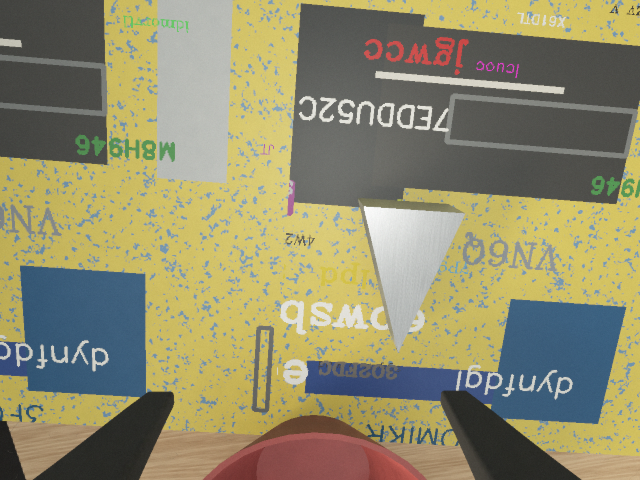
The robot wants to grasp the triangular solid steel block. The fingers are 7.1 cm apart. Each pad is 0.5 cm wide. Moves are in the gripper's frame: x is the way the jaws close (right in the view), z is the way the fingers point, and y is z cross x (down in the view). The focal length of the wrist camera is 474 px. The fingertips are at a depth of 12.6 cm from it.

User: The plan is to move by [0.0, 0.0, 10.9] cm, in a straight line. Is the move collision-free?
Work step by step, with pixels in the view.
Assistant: Path of the gripper's tip: [308, 398] to [308, 274]
Height above the table: 16.5 cm to 5.6 cm
Nothing is in the way.
Answer: Yes.

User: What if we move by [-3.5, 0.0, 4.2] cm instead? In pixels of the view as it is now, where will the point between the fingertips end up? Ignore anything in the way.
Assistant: [207, 332]

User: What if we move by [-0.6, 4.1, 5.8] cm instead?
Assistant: [293, 409]

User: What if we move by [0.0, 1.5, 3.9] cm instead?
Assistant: [308, 373]

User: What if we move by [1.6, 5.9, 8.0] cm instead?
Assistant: [343, 415]

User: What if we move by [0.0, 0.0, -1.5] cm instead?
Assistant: [308, 432]

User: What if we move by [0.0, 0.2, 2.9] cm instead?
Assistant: [308, 355]

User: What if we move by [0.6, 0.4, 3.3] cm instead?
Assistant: [326, 354]
